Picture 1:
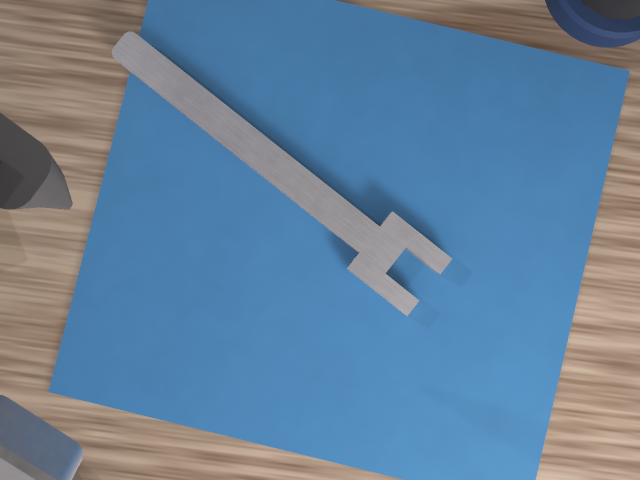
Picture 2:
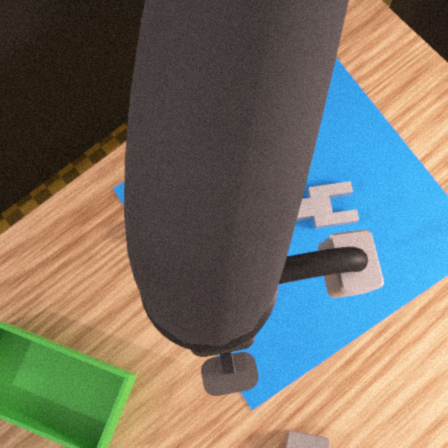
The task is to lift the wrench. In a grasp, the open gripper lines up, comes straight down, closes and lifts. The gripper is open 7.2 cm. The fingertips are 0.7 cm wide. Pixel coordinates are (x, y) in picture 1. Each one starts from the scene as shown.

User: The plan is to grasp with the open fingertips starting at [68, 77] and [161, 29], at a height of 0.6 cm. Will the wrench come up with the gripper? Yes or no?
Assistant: No

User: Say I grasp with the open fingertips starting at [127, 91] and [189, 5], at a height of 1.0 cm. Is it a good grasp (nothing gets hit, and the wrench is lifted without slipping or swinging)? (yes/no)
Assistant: no

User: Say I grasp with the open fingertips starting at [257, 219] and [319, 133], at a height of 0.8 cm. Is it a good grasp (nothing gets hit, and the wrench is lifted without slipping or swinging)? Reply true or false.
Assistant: true
